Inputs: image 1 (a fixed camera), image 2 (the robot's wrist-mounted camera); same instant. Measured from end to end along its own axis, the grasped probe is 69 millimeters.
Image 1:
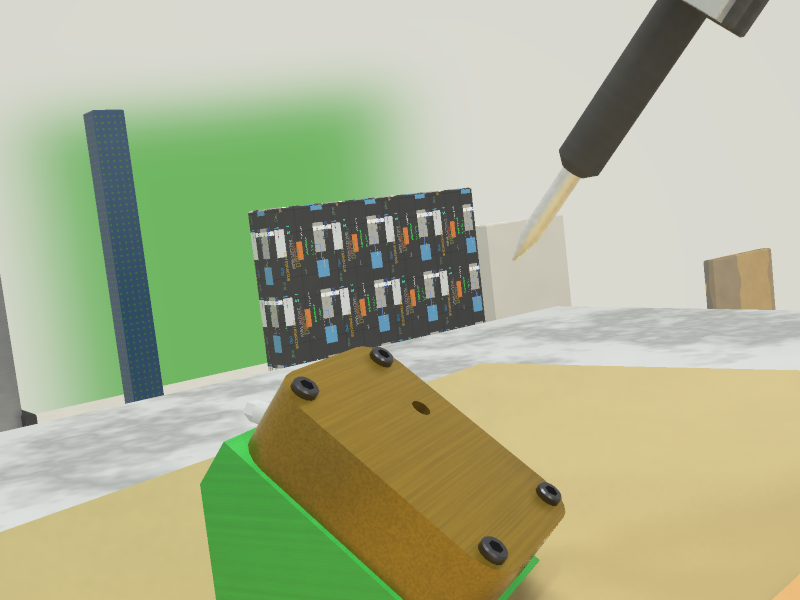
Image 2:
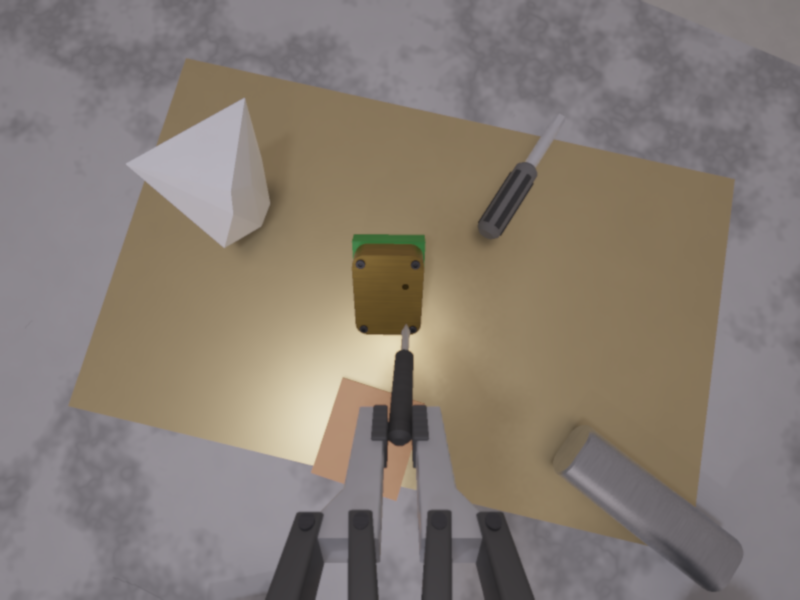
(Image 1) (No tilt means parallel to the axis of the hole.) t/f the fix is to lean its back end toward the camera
false
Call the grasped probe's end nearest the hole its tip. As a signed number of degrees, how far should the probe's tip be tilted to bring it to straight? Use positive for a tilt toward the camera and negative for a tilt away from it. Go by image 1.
+3°
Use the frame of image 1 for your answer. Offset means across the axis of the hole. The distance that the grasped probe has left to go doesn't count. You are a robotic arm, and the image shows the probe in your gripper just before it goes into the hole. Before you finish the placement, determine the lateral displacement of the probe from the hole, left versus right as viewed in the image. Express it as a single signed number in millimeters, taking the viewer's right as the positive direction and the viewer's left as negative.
-0.7 mm
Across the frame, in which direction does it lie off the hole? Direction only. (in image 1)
left
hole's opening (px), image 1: [421, 407]
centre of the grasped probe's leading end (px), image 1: [513, 260]
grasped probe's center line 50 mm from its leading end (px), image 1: [658, 43]
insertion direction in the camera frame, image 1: [-0.48, 0.79, 0.37]
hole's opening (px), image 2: [405, 286]
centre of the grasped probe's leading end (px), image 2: [406, 324]
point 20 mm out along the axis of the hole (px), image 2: [405, 304]
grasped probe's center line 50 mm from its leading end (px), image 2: [401, 400]
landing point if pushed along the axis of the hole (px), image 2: [405, 285]
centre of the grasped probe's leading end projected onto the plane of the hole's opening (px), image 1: [418, 405]
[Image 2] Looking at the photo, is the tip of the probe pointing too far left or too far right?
It's pointing too far right.
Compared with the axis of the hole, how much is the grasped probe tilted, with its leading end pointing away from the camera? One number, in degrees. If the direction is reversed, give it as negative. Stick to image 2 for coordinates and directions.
-1
